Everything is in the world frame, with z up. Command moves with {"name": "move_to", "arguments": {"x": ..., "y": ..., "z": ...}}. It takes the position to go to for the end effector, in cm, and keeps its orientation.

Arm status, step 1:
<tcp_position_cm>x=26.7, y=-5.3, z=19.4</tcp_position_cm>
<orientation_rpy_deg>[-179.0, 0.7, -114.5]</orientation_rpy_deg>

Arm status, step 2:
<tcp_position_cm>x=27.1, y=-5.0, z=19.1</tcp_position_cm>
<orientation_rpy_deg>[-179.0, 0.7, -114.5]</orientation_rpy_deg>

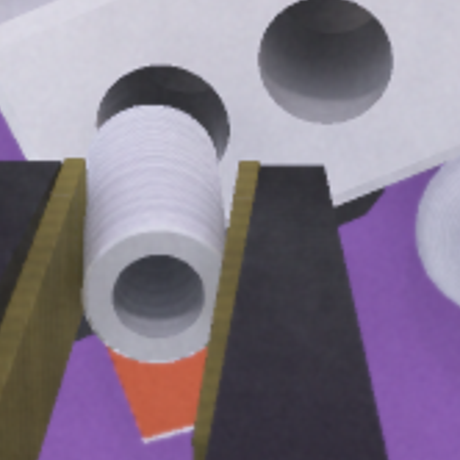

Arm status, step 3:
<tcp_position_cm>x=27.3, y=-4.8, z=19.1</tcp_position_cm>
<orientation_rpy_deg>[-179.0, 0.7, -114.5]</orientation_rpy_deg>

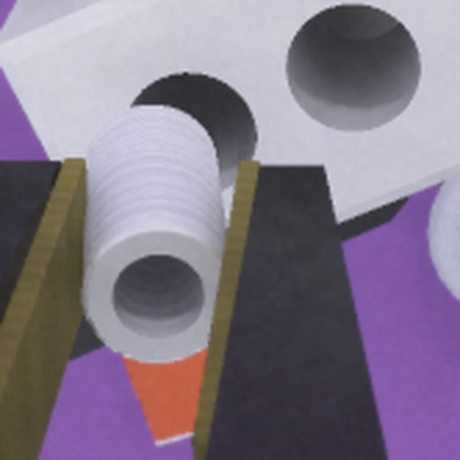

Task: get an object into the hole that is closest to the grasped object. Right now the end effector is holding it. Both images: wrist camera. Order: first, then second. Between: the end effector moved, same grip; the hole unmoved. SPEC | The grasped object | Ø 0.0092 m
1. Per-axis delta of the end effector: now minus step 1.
x=0.6, y=0.5, z=-0.3
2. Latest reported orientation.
[-179.0, 0.7, -114.5]
